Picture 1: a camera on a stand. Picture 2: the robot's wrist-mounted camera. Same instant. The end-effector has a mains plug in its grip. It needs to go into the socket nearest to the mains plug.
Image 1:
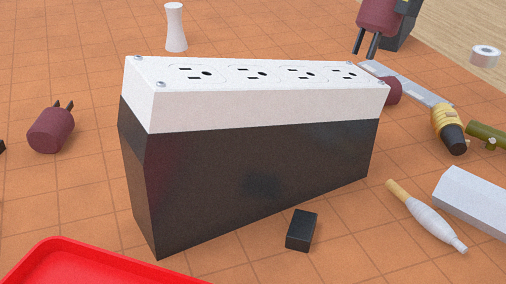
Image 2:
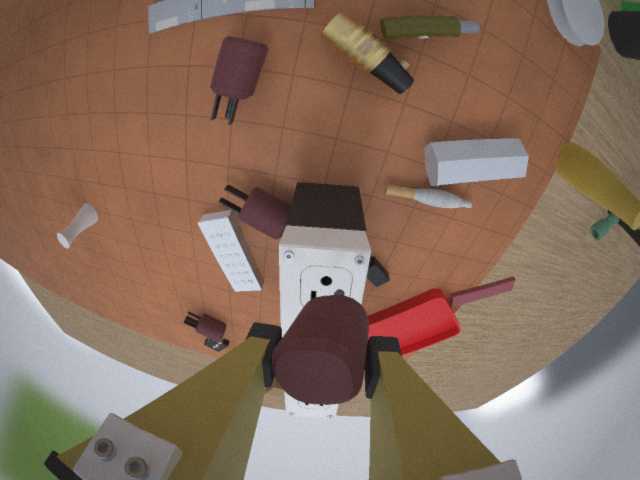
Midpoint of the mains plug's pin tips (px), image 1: (365, 57)
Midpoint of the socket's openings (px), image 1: (346, 74)
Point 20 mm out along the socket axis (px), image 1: (356, 48)
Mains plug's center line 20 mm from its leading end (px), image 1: (375, 29)
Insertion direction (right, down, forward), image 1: [-0.23, 0.85, 0.48]
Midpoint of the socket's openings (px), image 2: (325, 289)
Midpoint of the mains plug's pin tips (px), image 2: (341, 304)
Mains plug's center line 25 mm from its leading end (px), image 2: (332, 329)
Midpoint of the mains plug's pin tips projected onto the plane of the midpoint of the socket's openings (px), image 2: (340, 285)
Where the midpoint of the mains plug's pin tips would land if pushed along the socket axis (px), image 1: (357, 78)
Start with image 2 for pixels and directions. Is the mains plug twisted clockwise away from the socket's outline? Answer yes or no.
No
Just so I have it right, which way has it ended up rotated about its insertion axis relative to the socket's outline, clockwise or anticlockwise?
Anticlockwise
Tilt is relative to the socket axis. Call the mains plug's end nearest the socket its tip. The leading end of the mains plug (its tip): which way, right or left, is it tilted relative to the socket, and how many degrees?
Right, 10°
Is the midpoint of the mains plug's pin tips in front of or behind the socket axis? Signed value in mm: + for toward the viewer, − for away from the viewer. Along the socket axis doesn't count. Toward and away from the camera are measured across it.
2.6
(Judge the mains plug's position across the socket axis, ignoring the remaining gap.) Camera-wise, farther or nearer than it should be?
Nearer
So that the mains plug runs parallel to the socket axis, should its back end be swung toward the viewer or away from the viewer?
Away
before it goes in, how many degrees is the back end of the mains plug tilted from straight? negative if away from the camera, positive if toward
+14°
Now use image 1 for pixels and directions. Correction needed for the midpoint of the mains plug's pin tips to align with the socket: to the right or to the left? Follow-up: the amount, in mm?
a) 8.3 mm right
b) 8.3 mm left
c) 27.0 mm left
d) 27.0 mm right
b
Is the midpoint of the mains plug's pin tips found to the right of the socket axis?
Yes
